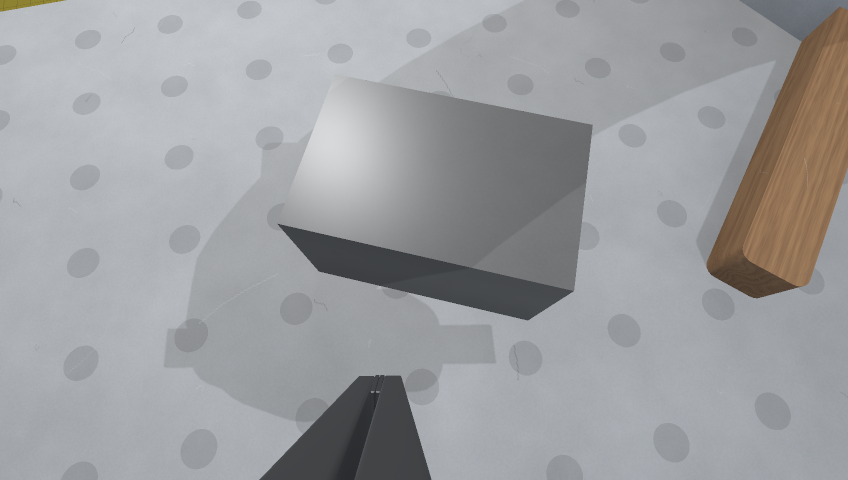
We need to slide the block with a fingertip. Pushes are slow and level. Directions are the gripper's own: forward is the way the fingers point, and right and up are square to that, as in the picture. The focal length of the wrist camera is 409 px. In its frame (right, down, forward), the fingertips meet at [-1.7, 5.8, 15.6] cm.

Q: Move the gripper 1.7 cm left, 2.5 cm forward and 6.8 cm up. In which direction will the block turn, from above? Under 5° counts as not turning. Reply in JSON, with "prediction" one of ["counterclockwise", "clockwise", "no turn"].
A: {"prediction": "clockwise"}

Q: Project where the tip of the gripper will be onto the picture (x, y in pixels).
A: [345, 218]

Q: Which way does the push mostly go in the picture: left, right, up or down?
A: up

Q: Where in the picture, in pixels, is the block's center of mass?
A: [439, 207]
